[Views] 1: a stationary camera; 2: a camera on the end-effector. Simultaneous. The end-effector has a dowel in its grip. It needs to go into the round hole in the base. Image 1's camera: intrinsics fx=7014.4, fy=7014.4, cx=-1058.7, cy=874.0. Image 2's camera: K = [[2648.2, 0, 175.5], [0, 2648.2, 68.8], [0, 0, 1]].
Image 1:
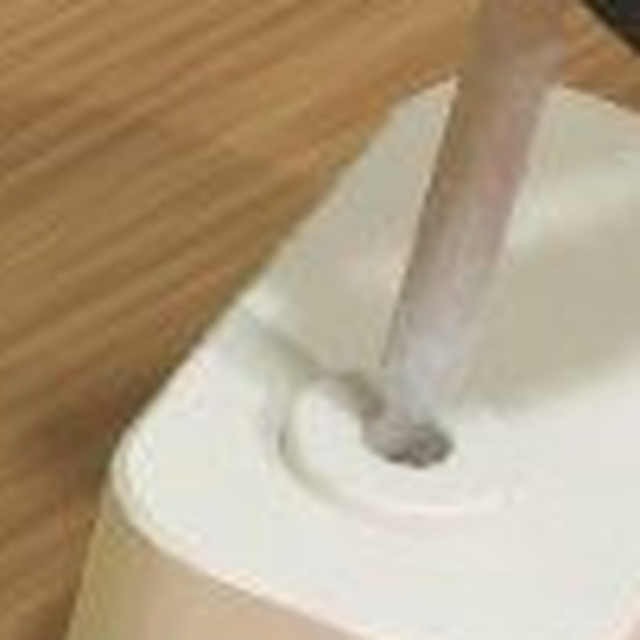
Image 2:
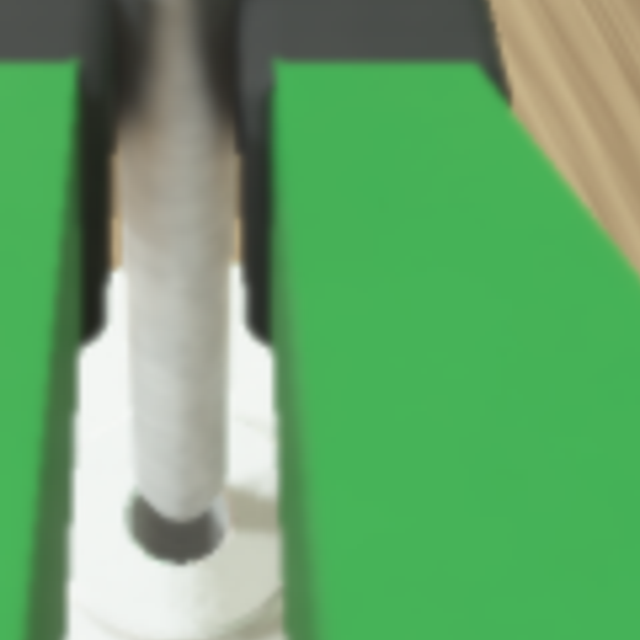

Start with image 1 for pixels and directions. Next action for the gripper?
It's lined up and straight, so slide it straight in.
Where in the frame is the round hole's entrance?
(405, 436)
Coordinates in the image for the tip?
(412, 406)
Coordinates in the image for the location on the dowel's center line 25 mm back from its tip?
(508, 66)
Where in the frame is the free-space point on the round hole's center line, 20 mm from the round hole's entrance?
(480, 168)
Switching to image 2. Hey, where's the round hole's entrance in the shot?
(179, 515)
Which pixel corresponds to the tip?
(180, 495)
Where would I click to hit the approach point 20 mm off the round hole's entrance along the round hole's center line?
(178, 327)
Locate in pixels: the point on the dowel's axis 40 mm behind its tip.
(176, 54)
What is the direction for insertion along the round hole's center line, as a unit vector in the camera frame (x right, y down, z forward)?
[0.00, 0.60, 0.80]
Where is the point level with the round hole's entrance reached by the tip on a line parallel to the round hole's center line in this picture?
(180, 514)
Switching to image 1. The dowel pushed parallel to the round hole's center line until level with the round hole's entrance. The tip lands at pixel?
(403, 436)
